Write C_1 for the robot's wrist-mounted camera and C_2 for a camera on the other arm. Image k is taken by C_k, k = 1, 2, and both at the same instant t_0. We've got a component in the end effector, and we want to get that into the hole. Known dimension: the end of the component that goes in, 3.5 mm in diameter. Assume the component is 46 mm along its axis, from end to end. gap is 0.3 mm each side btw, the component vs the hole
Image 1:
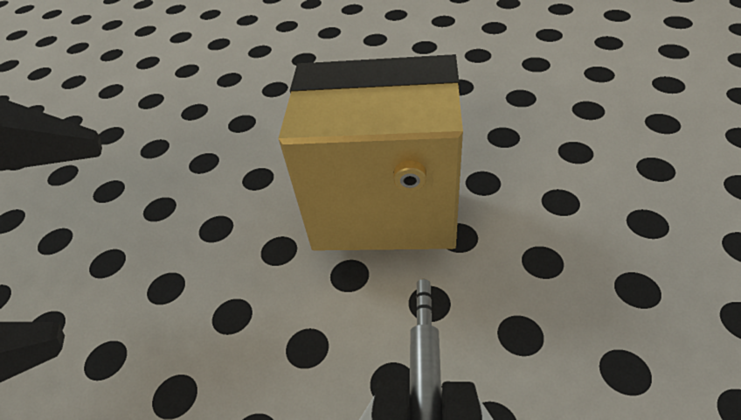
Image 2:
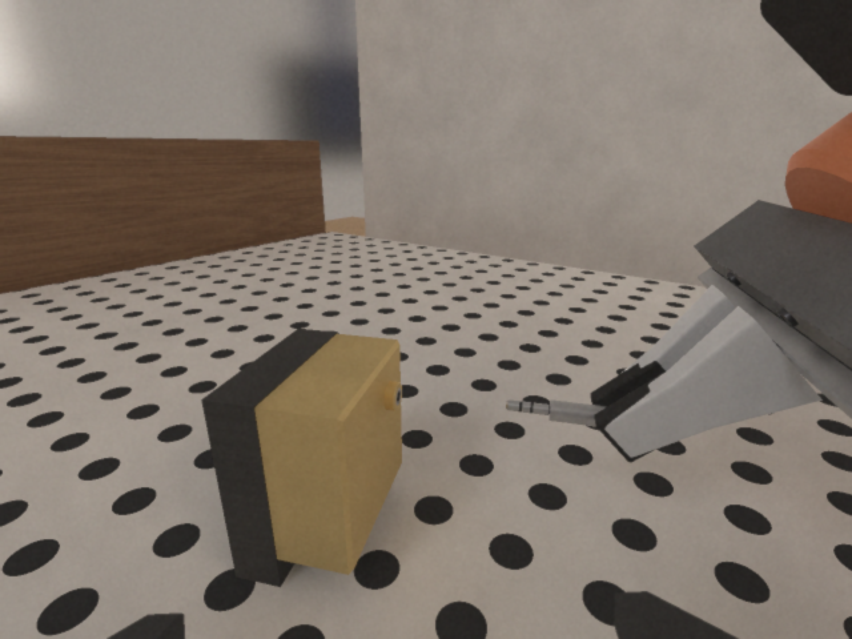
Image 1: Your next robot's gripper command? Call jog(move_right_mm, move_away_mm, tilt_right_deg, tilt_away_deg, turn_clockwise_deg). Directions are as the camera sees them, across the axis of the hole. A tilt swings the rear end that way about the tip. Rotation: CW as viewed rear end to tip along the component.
jog(-3.4, 0.1, 0, 0, 0)
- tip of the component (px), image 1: (423, 281)
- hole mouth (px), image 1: (410, 180)
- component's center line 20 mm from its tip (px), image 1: (424, 355)
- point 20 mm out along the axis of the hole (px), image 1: (409, 231)
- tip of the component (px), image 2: (506, 404)
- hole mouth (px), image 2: (398, 396)
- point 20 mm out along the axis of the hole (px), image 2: (456, 403)
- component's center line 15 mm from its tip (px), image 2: (552, 410)
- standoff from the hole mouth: 36.3 mm
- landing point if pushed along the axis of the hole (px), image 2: (401, 391)
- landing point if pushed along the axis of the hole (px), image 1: (421, 180)
